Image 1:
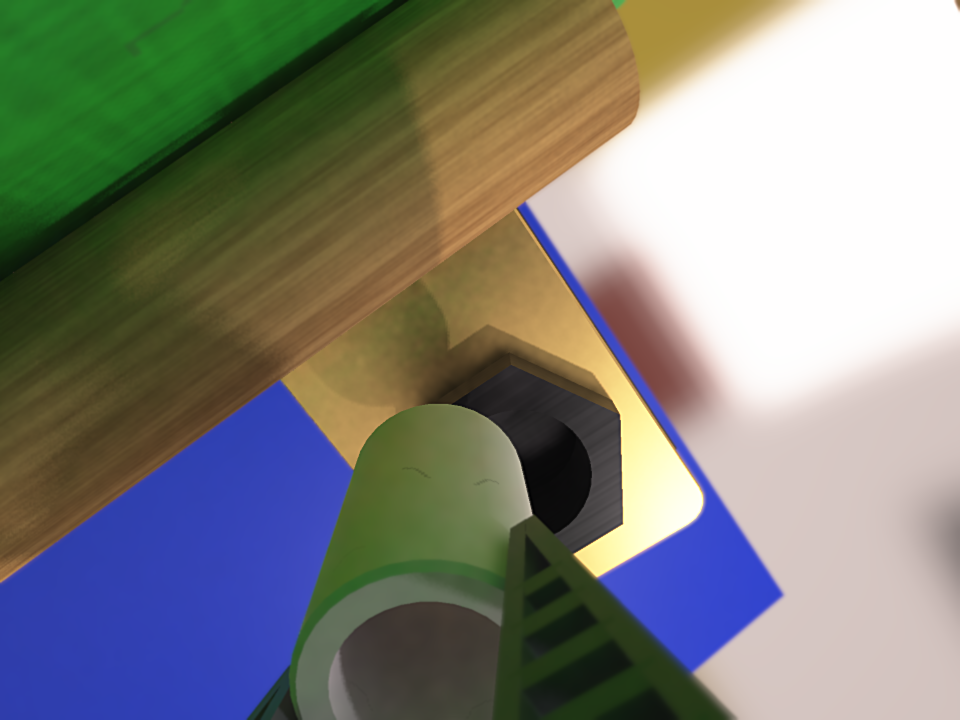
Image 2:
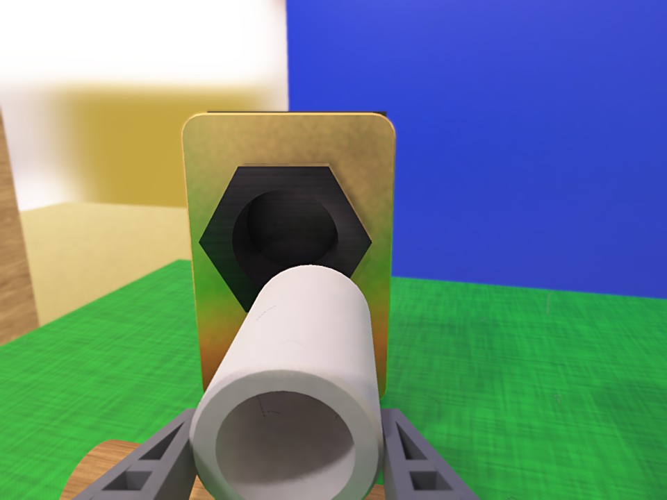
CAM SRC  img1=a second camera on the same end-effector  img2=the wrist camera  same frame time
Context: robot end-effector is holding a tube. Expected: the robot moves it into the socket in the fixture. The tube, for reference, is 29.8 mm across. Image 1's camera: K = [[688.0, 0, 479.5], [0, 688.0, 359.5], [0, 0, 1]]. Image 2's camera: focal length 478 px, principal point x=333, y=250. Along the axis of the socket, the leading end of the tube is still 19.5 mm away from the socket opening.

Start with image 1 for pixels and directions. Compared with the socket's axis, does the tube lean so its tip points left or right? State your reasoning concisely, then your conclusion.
Tip at x=438, y=483
50 mm back along its center line: x=428, y=687
If it were straight, that would be at x=411, y=690
The difference has a component of 17.7 px right
At about 9.41 px/mm, that's 17.7 / 9.41 = 1.9 mm
Its tail end leans asin(1.9 / 50) = 2° that way, so its tip points left
Final answer: left
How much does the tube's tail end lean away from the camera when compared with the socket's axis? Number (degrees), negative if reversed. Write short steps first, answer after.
Tip at x=438, y=483
50 mm back along its center line: x=428, y=687
If it were straight, that would be at x=411, y=690
The difference has a component of 2.2 px closer to the camera
At about 7.87 px/mm, that's 2.2 / 7.87 = 0.3 mm
Its tail end leans asin(0.3 / 50) = 0° that way
Final answer: 0
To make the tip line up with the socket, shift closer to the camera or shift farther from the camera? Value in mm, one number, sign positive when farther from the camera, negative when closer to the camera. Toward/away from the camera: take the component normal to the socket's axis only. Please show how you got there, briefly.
Image 1: tip at x=438, y=483, socket at x=519, y=478
Image 2: tip at x=311, y=321, socket at x=285, y=242
Let g be the gap along the axis, d the offset away from image 1's camera, and s the offset to the right in image 1
s ≈ -15.4 mm
In image 1 it looks -0.8 mm out along the axis: 0.43 g + 0.9 d + 0.11 s = -0.8
In image 2 it looks 16.3 mm out along the axis: 0.27 g - 0.94 d - 0.21 s = 16.3
Solving: g = 19.5 mm, d = -8.3 mm
Final answer: 8.3
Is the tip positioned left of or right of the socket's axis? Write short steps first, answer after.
Tip at x=438, y=483, socket at x=519, y=478
Gap along the axis ≈ 19.5 mm
Pushed straight in, it lands at x=444, y=441
Its miss has a component of 75.0 px left
Scale that way ≈ 4.87 px/mm
Offset = 75.0 / 4.87 = 15.4 mm
Final answer: left
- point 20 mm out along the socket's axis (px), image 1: x=525, y=526
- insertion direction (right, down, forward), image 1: [0.00, -0.27, 0.96]
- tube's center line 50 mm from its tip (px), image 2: x=285, y=453
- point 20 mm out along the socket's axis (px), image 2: x=277, y=263
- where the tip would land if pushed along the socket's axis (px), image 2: x=314, y=294
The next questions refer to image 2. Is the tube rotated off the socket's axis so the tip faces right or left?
right
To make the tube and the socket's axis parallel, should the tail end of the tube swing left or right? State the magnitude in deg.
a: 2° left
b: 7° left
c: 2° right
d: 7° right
c
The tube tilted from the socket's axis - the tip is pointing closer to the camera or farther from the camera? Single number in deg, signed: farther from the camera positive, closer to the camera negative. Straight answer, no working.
0
